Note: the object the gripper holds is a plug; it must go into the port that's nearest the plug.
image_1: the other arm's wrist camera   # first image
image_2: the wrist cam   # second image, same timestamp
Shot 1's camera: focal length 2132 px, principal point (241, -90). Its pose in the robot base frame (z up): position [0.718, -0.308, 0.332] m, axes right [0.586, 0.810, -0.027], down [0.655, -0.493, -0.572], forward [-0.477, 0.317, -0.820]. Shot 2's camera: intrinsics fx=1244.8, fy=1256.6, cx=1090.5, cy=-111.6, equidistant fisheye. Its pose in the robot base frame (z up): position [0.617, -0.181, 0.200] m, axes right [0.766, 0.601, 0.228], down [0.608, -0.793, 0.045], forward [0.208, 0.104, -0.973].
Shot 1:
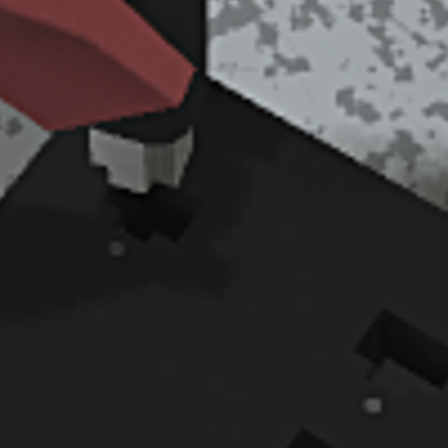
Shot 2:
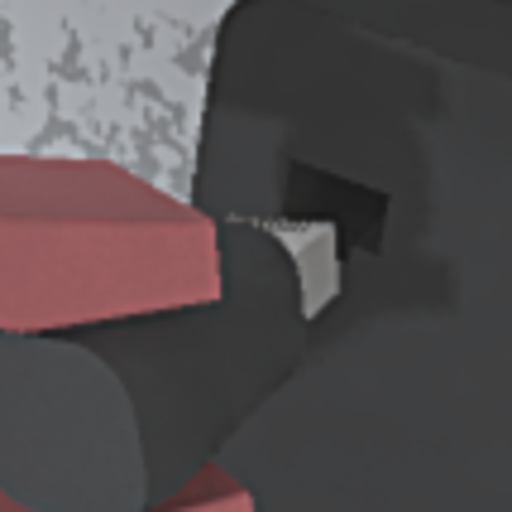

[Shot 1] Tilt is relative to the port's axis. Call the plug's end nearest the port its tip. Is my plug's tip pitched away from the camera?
No.
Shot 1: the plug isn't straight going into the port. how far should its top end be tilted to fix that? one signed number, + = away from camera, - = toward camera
-2°
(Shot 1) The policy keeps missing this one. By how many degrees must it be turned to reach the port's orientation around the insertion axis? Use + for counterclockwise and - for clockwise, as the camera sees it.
-15°
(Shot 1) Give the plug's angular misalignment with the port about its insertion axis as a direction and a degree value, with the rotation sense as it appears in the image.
anticlockwise 15 deg
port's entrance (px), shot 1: (154, 200)
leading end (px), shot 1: (142, 154)
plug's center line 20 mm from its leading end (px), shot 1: (137, 70)
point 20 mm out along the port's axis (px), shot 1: (144, 129)
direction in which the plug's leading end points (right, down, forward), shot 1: [0.00, 0.61, 0.79]
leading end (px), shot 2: (284, 252)
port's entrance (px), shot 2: (334, 207)
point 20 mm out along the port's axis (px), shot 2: (264, 267)
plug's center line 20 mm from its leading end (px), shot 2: (201, 314)
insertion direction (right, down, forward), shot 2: [-0.23, -0.05, 0.97]
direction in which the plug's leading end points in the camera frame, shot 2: [-0.24, 0.01, 0.97]
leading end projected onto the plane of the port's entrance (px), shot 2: (331, 212)
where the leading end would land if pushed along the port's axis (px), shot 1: (149, 203)
